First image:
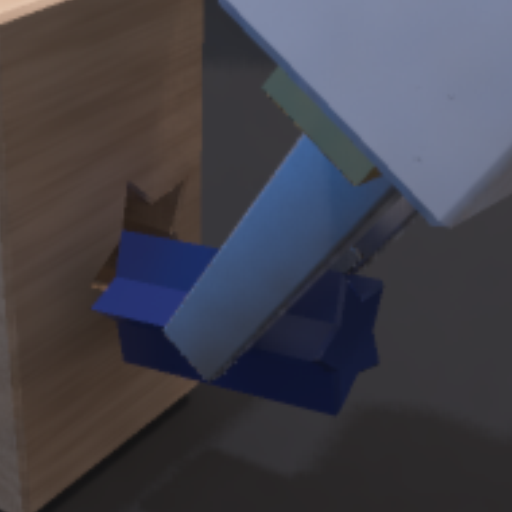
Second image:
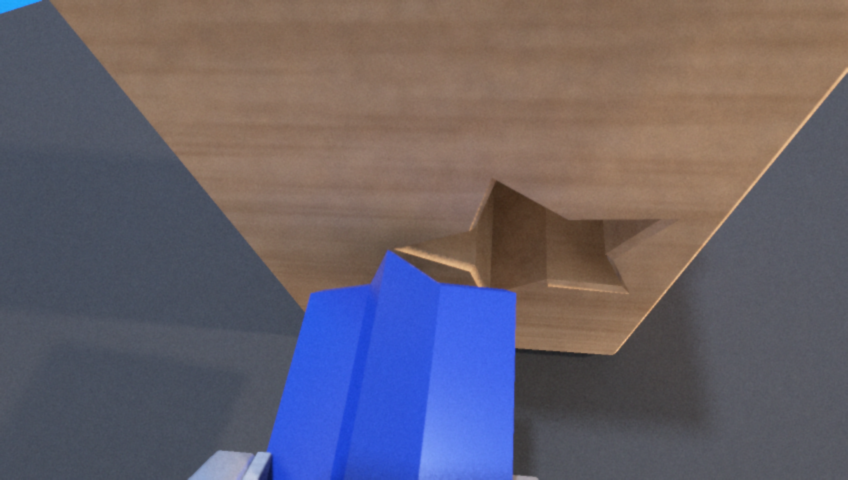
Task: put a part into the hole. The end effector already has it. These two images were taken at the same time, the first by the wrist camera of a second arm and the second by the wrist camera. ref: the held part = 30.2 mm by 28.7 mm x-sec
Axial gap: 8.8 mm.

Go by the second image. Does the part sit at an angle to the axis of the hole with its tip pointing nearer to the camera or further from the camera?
Further
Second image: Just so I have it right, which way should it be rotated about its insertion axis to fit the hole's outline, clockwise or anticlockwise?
Anticlockwise
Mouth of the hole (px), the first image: (146, 250)
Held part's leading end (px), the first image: (133, 291)
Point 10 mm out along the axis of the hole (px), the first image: (181, 261)
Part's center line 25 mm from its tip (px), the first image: (226, 311)
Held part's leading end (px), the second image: (416, 304)
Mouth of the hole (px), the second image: (532, 255)
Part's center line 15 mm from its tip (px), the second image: (402, 404)
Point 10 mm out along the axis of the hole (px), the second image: (532, 318)
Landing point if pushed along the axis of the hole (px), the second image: (422, 251)
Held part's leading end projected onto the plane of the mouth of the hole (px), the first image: (101, 280)
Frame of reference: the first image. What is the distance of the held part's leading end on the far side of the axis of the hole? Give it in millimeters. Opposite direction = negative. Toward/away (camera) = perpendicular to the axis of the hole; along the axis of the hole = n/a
-14.0
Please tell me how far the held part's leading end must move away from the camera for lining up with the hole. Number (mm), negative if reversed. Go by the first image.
14.0
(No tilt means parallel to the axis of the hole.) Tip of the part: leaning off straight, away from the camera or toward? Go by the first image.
Away
